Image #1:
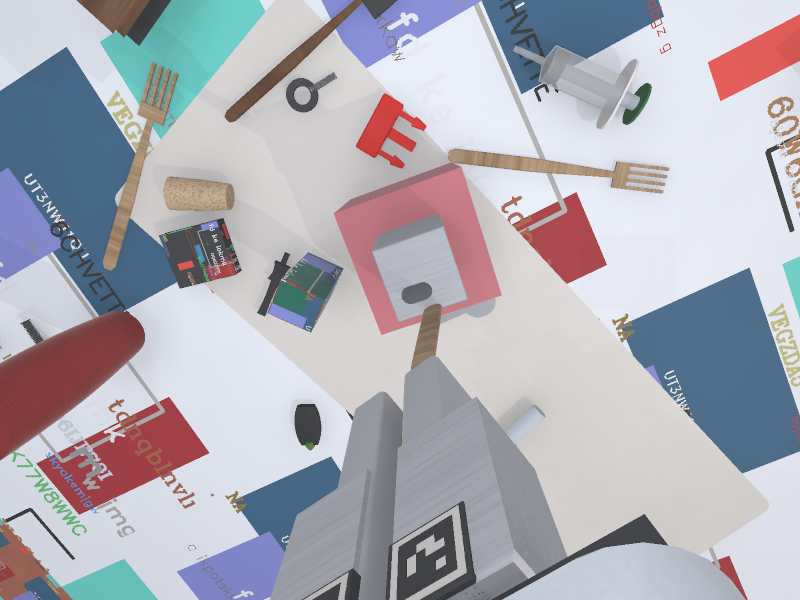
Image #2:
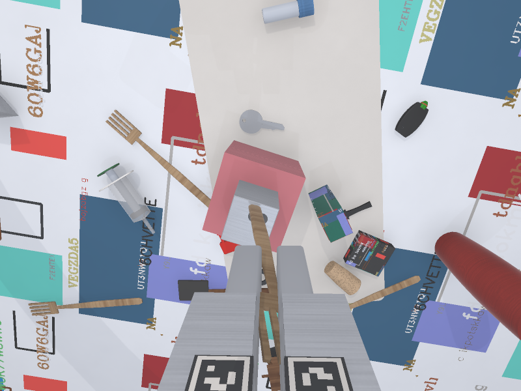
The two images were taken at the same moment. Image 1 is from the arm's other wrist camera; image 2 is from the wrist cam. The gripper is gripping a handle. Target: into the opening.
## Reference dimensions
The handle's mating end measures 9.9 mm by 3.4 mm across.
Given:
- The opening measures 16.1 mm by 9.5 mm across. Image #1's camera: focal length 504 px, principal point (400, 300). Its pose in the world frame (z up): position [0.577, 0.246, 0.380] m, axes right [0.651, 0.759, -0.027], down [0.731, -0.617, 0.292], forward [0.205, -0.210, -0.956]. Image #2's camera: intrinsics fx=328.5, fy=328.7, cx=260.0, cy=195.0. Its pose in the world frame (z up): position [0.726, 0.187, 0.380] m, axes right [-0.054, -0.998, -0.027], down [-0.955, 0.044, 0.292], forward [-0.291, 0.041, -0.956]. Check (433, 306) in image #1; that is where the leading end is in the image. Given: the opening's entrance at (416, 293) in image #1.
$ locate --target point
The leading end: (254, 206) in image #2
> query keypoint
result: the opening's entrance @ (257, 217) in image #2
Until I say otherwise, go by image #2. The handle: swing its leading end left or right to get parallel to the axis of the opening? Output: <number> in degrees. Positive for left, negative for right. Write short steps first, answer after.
Leading end at (254, 206)
50 mm back along its center line: (260, 231)
If it were straight, that would be at (250, 231)
The difference has a component of 9.4 px right
At about 1.55 px/mm, that's 9.4 / 1.55 = 6.1 mm
Its back end leans asin(6.1 / 50) = 7° that way, so its leading end points left
=> -7
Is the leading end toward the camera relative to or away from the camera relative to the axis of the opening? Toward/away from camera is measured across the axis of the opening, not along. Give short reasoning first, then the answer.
Image #2: leading end at (254, 206), opening at (257, 217)
Image #1: leading end at (433, 306), opening at (416, 293)
Let g be the gap along the axis, d the offset away from image #2's camera, and s the offset to the right in image #2
s ≈ -4.0 mm
In image #2 it looks -8.8 mm out along the axis: 0.36 g + 0.93 d + 0.02 s = -8.8
In image #1 it looks 6.9 mm out along the axis: 0.28 g - 0.84 d + 0.47 s = 6.9
Solving: g = 1.5 mm, d = -10.0 mm
=> toward
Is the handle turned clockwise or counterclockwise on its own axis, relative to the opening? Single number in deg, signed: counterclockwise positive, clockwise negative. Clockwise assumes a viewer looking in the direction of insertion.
+4
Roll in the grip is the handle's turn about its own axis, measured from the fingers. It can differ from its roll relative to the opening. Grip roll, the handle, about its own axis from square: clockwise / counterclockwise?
clockwise
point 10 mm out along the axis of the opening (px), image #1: (416, 298)
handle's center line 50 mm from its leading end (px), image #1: (425, 350)
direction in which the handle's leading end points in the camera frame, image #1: [0.13, -0.35, 0.93]
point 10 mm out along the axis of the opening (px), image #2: (257, 222)
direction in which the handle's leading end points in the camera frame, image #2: [-0.09, -0.30, 0.95]
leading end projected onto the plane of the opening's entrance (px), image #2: (254, 205)
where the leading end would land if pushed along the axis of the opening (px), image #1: (433, 305)
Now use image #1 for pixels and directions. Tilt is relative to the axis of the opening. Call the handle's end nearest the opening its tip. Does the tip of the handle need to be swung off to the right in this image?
No.
